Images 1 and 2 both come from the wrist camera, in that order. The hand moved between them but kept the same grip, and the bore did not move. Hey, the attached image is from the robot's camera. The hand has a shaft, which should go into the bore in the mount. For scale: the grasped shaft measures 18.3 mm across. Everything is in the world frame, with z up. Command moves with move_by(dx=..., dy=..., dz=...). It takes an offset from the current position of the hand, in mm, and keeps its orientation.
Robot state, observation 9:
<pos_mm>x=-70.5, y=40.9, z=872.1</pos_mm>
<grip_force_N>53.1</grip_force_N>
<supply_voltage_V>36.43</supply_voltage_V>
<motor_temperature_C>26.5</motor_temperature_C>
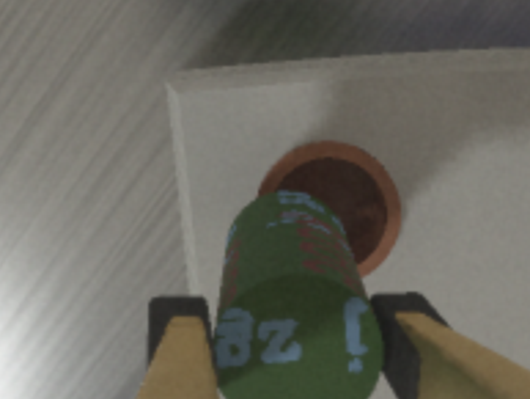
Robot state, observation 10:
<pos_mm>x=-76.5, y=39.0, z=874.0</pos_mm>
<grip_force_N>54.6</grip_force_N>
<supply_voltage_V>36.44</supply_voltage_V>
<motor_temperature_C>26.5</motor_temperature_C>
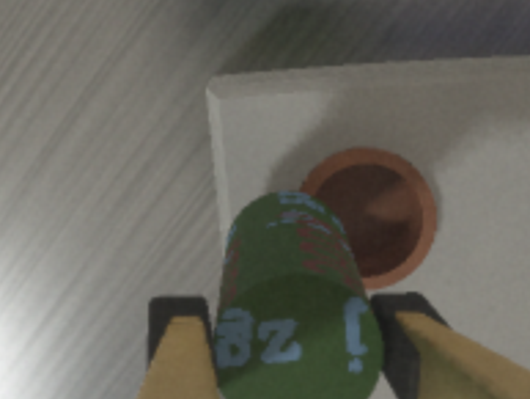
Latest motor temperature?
26.5 C

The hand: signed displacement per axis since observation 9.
x=-6.0, y=-1.9, z=1.9
